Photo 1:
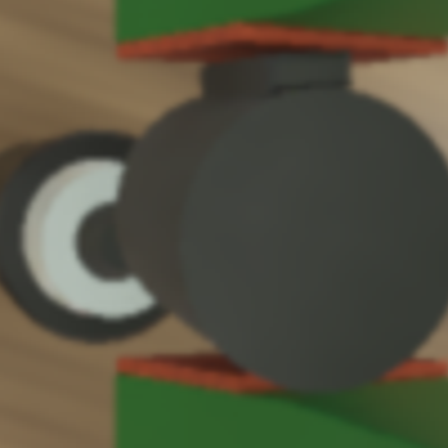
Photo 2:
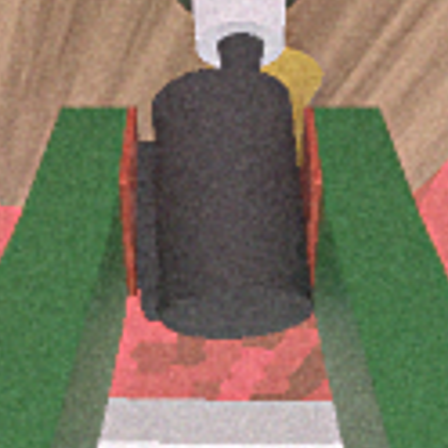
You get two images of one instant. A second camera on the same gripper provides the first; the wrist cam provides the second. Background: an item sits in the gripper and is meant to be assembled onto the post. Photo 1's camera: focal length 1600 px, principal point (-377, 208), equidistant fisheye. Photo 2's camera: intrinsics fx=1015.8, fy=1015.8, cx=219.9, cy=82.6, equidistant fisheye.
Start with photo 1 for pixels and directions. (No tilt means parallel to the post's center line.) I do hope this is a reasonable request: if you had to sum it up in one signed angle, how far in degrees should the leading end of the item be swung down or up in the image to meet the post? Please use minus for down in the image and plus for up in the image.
-2°
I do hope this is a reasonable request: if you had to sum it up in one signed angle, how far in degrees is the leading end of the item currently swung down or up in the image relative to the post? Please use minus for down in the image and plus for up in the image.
+2°
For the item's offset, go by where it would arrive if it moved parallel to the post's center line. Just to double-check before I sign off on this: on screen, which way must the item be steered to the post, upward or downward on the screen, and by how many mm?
Downward, 3 mm
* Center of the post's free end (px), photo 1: (125, 245)
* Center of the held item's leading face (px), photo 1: (228, 210)
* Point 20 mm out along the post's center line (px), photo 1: (161, 257)
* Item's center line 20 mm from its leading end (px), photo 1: (285, 227)
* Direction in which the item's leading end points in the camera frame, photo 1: [0.17, -0.06, 0.98]
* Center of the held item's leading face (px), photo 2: (221, 103)
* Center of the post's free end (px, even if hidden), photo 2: (242, 88)
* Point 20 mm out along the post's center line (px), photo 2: (246, 208)
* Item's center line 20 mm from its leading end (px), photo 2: (231, 233)
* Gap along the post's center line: 7 mm
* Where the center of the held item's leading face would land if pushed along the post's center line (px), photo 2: (220, 60)
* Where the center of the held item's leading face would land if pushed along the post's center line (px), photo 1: (212, 208)
